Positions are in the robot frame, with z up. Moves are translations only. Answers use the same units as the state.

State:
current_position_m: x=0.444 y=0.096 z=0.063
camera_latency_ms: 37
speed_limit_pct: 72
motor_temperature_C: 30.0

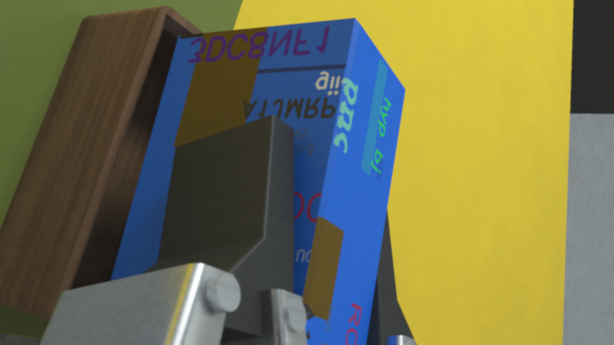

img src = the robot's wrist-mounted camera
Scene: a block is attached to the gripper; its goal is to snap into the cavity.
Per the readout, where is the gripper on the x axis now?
0.444 m

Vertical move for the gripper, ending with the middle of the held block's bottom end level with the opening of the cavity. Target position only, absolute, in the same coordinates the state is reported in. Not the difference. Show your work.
Now at x=0.444 y=0.096 z=0.063
Move by x=0.000 y=0.000 z=-0.005
x: 0.444 + 0.000 = 0.444
y: 0.096 + 0.000 = 0.096
z: 0.063 - 0.005 = 0.058
Answer: x=0.444 y=0.096 z=0.058

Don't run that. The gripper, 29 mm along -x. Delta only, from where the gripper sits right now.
x=-0.029 y=0.000 z=0.000

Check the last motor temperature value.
30.0 C
